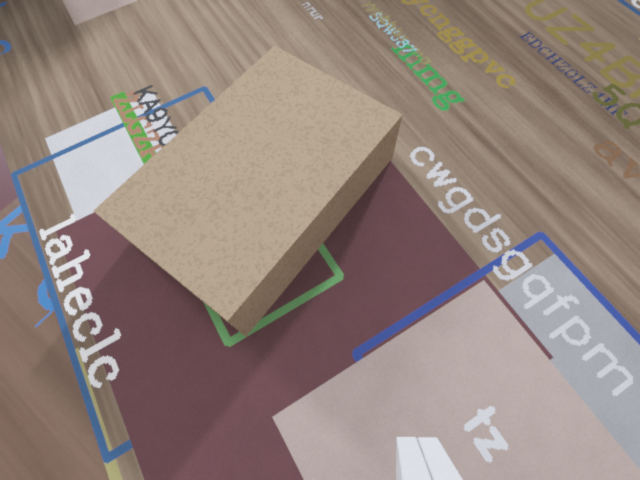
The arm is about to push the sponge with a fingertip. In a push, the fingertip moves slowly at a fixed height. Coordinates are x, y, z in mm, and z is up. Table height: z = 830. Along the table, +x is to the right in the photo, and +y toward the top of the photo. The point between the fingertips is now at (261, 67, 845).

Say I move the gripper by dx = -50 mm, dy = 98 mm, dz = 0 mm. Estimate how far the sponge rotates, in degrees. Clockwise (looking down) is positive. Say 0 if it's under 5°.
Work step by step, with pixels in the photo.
The push goes from (416, 457) to (259, 167).
In the photo, it goes mostly up.
The center of mass is at (261, 181).
The push's line passes through the center of mass.
Pushing up, through the center of mass, slides it with almost no turn.
Answer: 0
